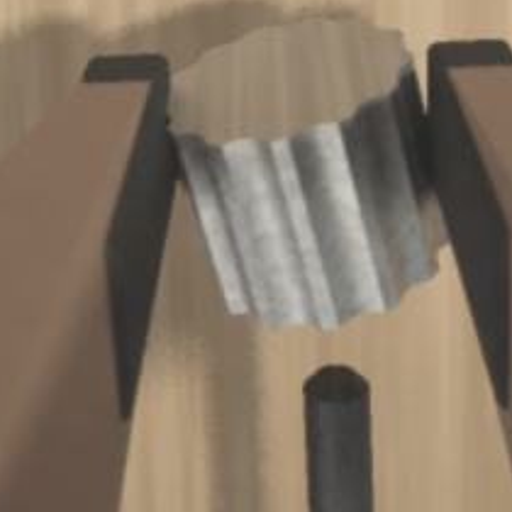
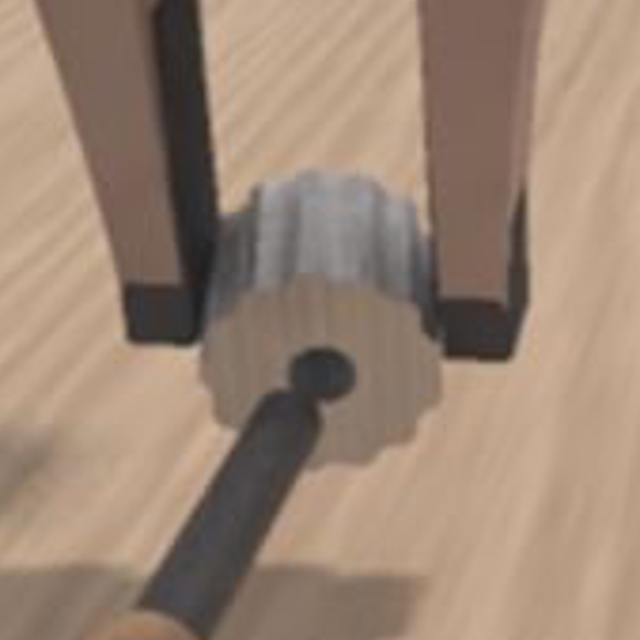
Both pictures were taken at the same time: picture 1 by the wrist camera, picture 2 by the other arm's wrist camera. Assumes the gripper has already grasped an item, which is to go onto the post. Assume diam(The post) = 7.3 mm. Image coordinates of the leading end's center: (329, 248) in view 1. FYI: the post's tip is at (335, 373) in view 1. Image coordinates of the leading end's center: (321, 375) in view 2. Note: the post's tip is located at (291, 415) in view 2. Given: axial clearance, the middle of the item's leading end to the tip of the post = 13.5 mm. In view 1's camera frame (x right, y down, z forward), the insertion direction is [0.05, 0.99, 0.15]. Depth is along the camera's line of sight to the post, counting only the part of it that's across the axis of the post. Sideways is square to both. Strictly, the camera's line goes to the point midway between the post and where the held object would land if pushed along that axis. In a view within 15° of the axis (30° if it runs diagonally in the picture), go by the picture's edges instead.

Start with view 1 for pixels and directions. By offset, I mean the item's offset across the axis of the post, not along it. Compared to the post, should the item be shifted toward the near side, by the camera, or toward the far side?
Toward the near side, 1.5 mm.

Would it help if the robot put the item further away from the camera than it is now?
No

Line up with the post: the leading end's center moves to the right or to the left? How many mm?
0.1 mm right

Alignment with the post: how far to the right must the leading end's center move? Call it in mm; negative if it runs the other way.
0.1
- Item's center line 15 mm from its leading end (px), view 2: (324, 296)
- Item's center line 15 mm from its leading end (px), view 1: (297, 128)
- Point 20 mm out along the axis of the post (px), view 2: (335, 339)
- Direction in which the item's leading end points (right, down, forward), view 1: [0.25, 0.91, 0.35]

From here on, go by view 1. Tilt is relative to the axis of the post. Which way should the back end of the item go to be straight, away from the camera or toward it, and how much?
Away from the camera, 13 degrees.

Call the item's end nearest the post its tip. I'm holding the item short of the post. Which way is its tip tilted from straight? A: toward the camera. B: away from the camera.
B
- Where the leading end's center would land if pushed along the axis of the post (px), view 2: (291, 428)

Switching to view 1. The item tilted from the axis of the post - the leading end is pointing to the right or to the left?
Right

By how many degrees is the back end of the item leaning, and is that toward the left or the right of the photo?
11°, toward the left.
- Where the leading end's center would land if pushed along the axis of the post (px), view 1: (334, 367)
